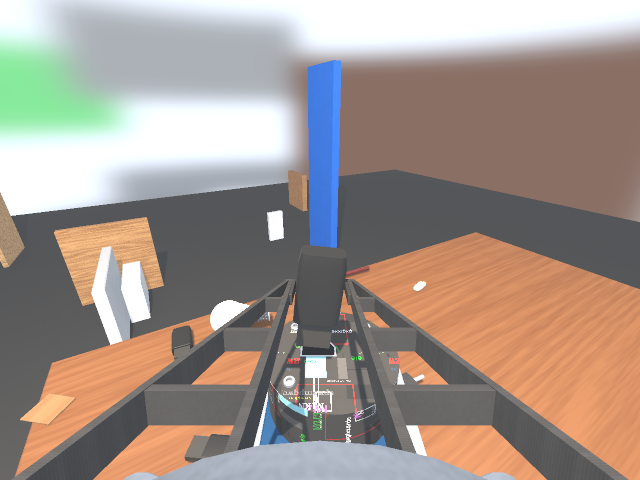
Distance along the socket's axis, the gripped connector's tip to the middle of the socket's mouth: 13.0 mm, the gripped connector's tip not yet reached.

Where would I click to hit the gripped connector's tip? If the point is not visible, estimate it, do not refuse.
[312, 341]
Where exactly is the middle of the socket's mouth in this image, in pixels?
[318, 348]
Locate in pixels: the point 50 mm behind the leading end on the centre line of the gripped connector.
[322, 262]
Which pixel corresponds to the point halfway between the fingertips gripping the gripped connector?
[319, 283]
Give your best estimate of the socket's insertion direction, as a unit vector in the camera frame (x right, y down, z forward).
[0.00, 0.92, 0.40]
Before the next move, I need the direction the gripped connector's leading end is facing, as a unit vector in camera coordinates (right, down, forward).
[-0.11, 0.93, 0.36]
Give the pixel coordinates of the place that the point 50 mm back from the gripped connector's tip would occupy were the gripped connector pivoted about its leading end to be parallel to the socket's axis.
[311, 263]
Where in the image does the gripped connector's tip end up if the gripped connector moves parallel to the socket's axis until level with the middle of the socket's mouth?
[313, 358]
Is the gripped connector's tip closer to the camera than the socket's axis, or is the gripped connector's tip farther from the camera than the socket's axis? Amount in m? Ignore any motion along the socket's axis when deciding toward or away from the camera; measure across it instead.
closer, 0.008 m
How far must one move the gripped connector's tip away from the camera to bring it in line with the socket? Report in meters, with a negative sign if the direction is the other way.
0.008
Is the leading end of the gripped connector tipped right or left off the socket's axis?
left
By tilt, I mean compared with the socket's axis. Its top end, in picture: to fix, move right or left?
left
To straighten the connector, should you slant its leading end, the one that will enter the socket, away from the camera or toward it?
away
